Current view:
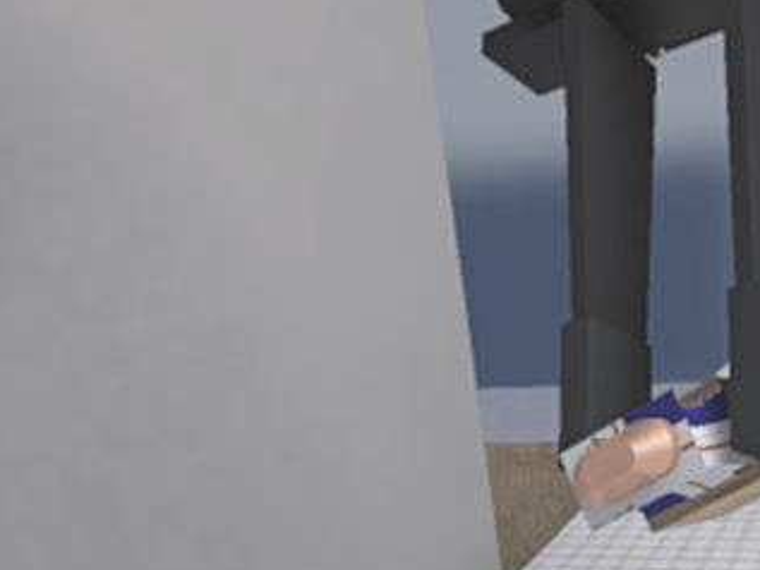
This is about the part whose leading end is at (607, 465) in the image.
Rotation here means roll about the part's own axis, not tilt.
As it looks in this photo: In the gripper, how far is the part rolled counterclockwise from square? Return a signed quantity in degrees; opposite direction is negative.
19

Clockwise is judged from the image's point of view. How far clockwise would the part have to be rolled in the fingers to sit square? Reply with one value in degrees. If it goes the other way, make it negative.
19

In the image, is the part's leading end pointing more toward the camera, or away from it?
toward
